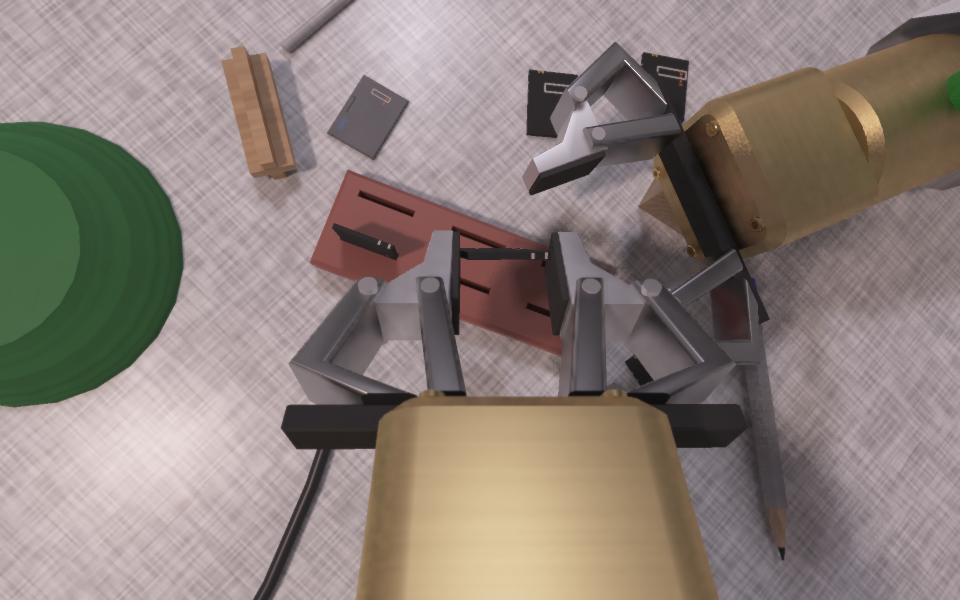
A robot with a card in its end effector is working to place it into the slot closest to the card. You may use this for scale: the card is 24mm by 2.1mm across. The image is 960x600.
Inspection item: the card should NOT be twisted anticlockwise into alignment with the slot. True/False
True

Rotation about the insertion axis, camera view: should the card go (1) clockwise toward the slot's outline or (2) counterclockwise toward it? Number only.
1

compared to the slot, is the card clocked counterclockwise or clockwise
counterclockwise

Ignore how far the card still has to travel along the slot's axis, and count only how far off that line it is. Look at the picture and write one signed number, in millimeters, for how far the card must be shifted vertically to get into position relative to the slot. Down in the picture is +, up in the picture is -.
+5.5 mm

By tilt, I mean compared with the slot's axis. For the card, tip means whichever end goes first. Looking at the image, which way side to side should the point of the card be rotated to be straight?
Right

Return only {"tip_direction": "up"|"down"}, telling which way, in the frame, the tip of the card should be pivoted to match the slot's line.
{"tip_direction": "down"}

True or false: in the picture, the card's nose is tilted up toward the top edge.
True

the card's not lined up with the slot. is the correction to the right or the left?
to the left
